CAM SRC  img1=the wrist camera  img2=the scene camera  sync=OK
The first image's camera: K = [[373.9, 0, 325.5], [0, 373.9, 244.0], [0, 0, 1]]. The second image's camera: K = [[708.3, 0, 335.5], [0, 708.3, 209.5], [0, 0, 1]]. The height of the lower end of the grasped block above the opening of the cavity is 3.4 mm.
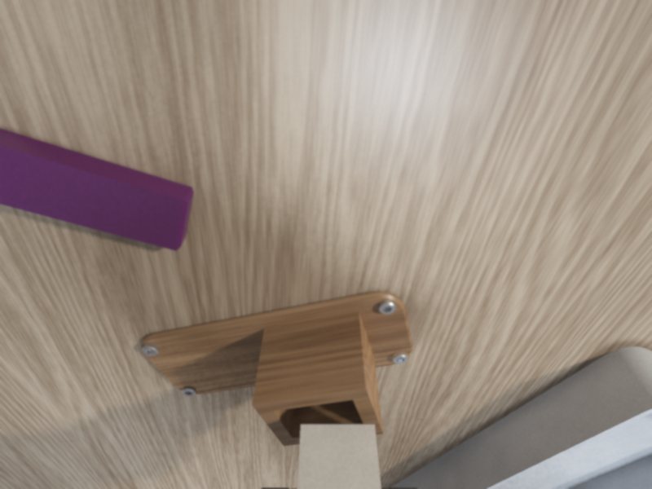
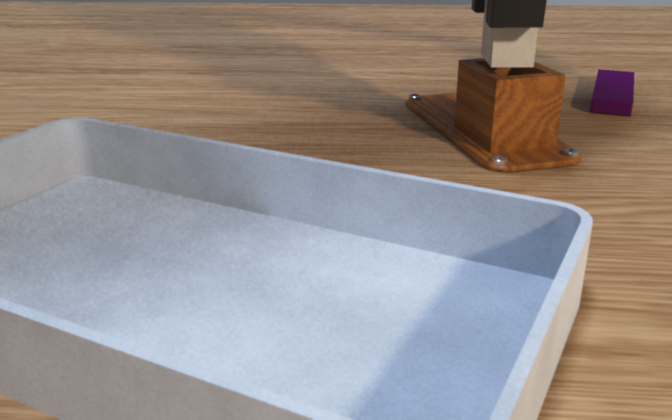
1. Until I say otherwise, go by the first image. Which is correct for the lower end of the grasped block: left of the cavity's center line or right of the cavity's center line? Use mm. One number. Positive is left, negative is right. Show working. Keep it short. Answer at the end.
Leading end at (337, 436), cavity at (320, 420)
Gap along the axis ≈ 3.4 mm
Pushed straight in, it lands at (336, 424)
Its miss has a component of 16.2 px right
Scale that way ≈ 3.37 px/mm
Offset = 16.2 / 3.37 = 4.8 mm
Answer: -4.8
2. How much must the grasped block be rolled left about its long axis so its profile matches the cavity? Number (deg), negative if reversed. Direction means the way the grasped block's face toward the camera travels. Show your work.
Across its leading end, its midline runs from (301, 436) to (372, 436)
Matched to the cavity, that would run from (303, 440) to (372, 431)
So it's rolled about 15° right
Answer: 15
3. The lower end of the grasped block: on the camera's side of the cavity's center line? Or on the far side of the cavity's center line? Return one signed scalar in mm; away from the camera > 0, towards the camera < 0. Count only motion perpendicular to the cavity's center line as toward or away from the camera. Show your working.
The first image: leading end at (337, 436), cavity at (320, 420)
The second image: leading end at (506, 61), cavity at (509, 67)
Let g be the gap along the axis, d the offset away from the first image's camera, and s the offset to the right in the first image
s ≈ 4.8 mm
In the first image it looks 4.2 mm out along the axis: 0.9 g + 0.44 d - 0.01 s = 4.2
In the second image it looks -1.5 mm across the axis (right is positive): -0.97 d + 0.24 s = -1.5
Solving: g = 3.4 mm, d = 2.7 mm
Answer: 2.7
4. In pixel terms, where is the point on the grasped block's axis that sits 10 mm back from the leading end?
(338, 473)
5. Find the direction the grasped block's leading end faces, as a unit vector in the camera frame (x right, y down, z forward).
[0.00, -0.62, 0.78]
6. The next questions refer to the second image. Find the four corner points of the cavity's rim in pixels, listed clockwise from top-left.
(474, 61), (516, 58), (547, 72), (502, 76)
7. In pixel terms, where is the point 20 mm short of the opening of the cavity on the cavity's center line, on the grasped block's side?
(515, 11)
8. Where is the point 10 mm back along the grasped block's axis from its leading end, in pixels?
(508, 33)
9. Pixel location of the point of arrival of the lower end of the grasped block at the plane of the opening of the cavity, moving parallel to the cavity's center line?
(505, 70)
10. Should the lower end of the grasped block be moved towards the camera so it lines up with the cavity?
no
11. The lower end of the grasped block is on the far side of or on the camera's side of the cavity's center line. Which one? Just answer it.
camera's side
